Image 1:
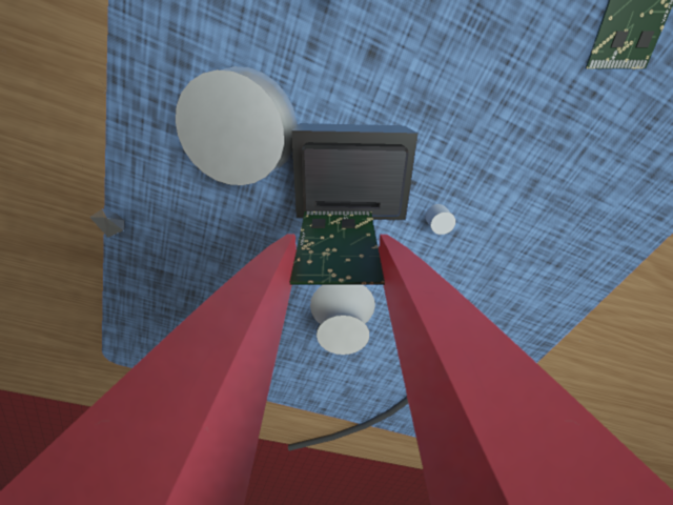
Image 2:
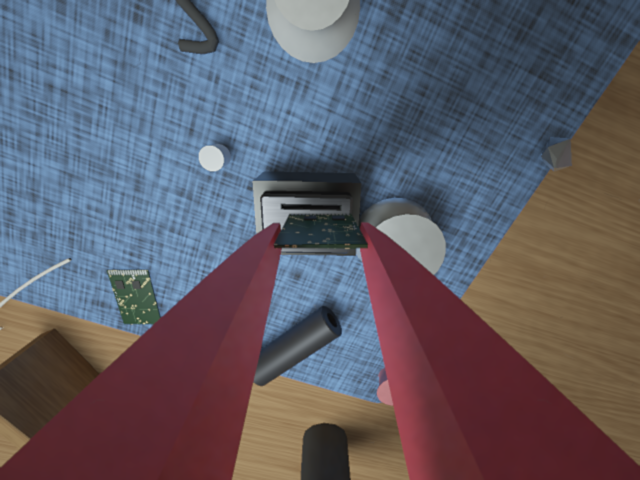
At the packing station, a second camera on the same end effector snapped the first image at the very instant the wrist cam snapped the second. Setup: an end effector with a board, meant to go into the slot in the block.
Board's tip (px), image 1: (338, 212)
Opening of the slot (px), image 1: (347, 204)
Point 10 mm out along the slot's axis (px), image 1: (348, 211)
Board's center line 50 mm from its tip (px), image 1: (337, 273)
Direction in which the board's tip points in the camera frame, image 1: [0.01, -0.56, 0.83]
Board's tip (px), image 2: (320, 214)
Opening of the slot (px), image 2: (311, 207)
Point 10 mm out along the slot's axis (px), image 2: (310, 212)
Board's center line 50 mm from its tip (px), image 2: (320, 241)
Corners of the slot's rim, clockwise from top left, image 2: (281, 204), (340, 205), (340, 209), (281, 208)
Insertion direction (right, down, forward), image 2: [0.00, -0.38, 0.93]
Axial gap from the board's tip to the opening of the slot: 13 mm
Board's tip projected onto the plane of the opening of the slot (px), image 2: (320, 208)
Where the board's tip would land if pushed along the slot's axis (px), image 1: (338, 203)

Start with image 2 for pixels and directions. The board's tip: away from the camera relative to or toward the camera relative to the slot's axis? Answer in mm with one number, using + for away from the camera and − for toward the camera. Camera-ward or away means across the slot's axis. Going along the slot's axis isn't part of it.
0

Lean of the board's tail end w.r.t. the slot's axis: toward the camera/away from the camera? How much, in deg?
Toward, 6 degrees

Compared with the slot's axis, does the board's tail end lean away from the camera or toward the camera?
Toward

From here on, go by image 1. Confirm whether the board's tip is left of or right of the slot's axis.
Left

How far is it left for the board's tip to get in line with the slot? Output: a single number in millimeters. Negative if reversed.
-5
